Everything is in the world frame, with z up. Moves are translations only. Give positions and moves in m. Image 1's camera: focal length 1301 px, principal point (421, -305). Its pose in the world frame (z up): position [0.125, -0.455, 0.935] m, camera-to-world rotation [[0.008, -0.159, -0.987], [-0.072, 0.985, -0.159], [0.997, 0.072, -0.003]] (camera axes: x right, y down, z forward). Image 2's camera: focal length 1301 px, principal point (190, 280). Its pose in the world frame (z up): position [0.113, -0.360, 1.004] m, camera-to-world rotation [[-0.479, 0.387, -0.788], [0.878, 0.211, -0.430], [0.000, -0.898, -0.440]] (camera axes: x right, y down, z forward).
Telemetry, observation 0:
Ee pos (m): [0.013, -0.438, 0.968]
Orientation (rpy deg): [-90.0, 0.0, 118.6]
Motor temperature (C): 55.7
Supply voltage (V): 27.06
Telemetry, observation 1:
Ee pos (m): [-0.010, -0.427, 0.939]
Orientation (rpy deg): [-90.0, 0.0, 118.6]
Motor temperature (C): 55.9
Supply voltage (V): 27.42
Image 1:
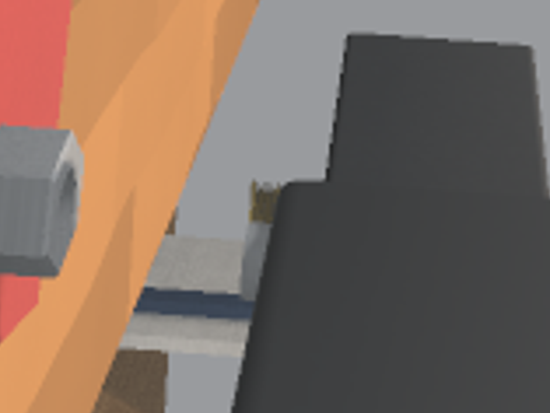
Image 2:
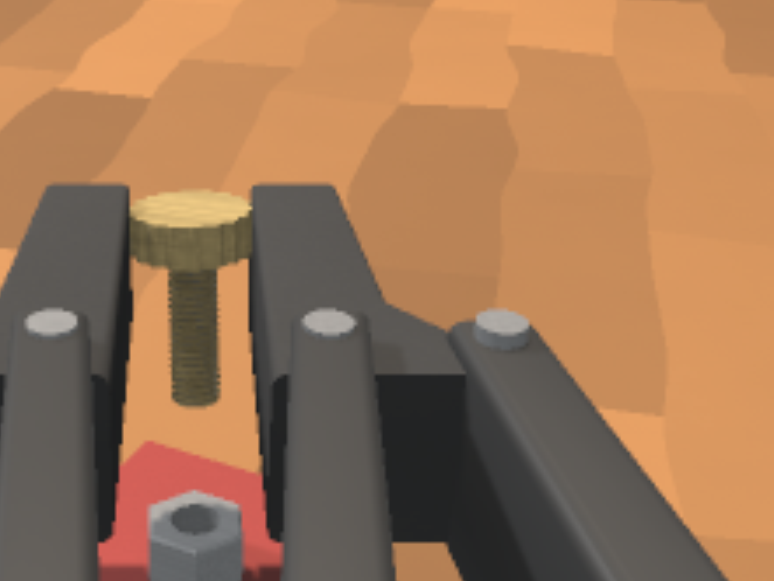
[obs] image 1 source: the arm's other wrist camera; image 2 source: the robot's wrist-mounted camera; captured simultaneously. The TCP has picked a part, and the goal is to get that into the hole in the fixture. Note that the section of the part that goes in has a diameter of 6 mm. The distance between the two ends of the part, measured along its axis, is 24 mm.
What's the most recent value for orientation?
[-90.0, 0.0, 118.6]
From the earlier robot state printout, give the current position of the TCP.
[-0.010, -0.427, 0.939]
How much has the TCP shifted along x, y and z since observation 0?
[-0.023, 0.011, -0.029]
